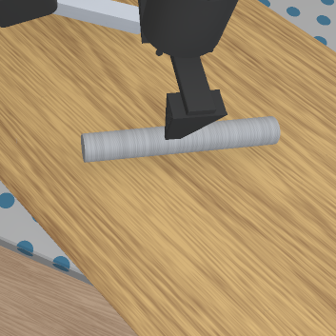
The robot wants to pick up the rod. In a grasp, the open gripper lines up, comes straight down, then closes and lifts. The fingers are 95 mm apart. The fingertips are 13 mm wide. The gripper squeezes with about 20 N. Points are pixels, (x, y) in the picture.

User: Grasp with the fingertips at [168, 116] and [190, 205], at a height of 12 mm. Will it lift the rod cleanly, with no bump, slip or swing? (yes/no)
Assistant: yes
